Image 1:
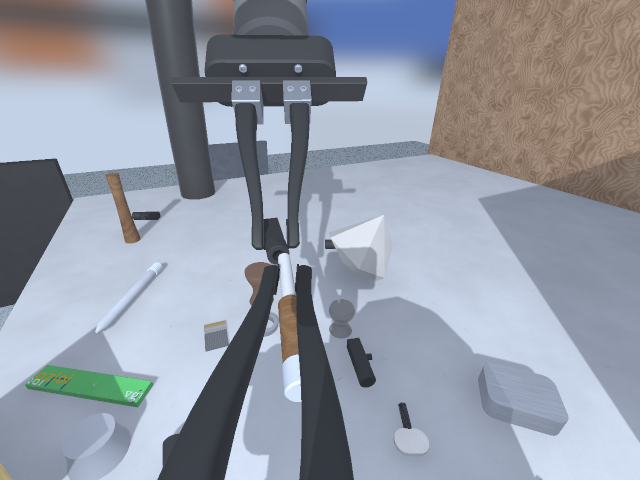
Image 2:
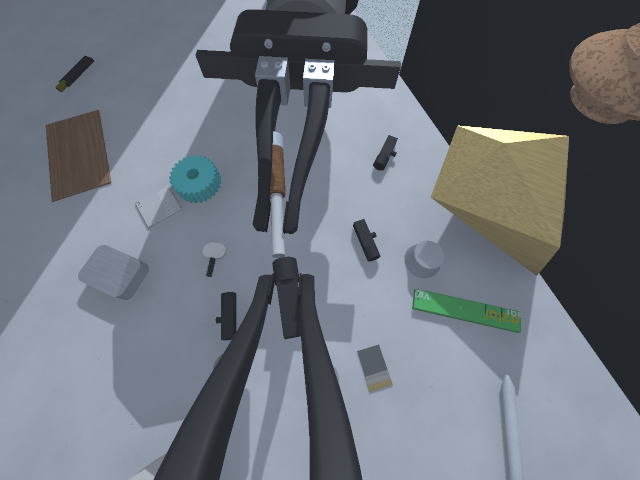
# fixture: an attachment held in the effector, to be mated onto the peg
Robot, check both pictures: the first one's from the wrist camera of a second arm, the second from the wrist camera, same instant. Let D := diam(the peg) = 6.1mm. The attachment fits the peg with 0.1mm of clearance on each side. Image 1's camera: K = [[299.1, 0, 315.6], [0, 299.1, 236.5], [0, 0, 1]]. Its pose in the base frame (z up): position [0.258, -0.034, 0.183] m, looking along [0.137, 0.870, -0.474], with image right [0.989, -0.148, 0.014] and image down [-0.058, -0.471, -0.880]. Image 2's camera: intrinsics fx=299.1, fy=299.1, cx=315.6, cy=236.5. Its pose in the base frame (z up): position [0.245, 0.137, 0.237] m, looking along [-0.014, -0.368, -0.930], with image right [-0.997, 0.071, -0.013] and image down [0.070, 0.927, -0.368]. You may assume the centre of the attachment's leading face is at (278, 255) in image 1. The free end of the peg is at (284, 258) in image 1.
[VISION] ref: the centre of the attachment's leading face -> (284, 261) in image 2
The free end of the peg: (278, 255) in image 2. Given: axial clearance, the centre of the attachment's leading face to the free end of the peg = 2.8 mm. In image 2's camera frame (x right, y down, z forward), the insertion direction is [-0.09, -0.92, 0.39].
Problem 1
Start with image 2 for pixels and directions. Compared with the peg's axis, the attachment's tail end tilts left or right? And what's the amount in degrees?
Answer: Right, 5 degrees
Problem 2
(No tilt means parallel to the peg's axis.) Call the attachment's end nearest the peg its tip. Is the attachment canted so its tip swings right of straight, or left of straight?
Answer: Left
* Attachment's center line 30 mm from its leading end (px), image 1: (270, 227)
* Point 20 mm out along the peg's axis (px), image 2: (280, 298)
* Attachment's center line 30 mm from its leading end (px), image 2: (293, 326)
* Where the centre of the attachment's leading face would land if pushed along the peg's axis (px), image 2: (284, 255)
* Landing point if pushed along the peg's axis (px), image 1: (278, 258)
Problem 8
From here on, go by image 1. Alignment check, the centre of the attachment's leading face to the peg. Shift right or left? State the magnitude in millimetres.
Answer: Right, 3 mm
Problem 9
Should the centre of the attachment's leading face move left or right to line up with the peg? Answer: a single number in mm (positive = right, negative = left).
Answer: 3
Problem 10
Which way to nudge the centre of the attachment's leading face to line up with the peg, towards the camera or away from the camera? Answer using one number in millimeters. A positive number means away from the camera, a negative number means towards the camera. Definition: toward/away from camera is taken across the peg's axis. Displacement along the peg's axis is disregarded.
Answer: 0
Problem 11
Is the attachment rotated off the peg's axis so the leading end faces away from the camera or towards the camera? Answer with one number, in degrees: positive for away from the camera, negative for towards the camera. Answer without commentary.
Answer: 1
